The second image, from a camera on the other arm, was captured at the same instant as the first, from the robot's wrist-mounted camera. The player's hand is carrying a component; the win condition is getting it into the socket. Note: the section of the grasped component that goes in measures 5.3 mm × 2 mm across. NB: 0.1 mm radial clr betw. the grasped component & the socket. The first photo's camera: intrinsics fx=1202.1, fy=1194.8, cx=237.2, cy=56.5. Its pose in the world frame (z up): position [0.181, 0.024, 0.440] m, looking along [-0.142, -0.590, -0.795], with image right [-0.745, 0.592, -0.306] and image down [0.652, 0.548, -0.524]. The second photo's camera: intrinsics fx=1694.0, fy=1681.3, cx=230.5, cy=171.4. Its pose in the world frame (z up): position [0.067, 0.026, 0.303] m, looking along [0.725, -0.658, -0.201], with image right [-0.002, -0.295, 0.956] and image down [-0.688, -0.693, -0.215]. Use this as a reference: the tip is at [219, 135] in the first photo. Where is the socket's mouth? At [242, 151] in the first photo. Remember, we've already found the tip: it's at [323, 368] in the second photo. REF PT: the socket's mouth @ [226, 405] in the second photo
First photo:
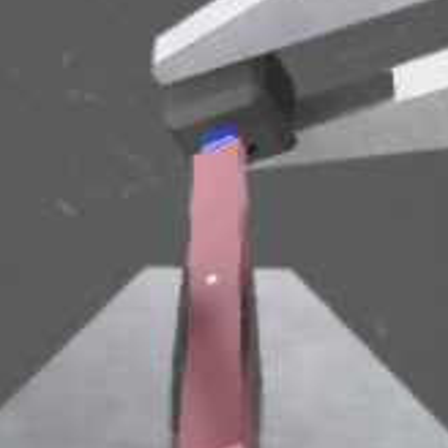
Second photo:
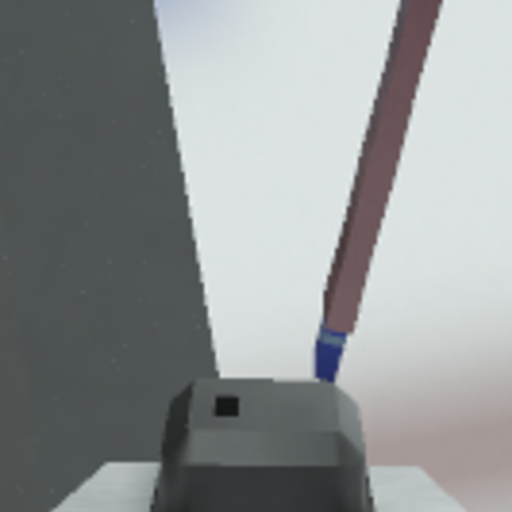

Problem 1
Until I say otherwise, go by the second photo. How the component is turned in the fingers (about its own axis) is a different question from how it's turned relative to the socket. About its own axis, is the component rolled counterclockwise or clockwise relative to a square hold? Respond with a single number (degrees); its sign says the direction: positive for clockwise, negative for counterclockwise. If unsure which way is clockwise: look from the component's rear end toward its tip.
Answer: -27
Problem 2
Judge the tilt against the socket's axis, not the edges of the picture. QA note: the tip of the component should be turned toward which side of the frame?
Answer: Right
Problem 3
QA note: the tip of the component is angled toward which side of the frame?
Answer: Left
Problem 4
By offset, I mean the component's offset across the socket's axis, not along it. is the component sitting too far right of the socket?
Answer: yes
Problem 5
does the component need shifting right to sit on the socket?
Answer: no
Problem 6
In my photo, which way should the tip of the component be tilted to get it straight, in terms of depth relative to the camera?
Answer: Toward the camera
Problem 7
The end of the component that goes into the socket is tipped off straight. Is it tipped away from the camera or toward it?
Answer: away
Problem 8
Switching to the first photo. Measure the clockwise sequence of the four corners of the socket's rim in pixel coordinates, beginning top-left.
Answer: [225, 152], [254, 143], [260, 151], [231, 160]
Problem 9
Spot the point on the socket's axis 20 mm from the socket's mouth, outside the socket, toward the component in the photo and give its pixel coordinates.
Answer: [241, 241]
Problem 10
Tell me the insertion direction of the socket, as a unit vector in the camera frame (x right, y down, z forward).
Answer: [0.01, -0.66, 0.75]
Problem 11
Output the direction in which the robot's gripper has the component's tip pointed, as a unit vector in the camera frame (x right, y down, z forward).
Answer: [0.00, -0.45, 0.89]
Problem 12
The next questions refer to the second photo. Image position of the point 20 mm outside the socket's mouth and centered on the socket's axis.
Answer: [229, 186]
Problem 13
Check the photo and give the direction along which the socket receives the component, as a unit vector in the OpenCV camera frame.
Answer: [-0.01, 0.98, 0.18]
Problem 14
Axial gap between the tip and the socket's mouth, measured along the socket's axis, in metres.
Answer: 0.0036 m
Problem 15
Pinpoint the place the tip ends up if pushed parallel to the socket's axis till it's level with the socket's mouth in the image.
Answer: [322, 407]
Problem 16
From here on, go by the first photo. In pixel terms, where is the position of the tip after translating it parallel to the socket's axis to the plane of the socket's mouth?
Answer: [220, 120]
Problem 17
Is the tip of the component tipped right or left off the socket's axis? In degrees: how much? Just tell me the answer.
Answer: left, 1°
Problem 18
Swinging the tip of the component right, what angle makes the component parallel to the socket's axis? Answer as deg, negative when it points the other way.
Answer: 1
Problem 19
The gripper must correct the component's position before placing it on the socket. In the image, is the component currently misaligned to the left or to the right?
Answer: To the left
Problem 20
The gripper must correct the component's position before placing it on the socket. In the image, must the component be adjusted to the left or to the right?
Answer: To the right
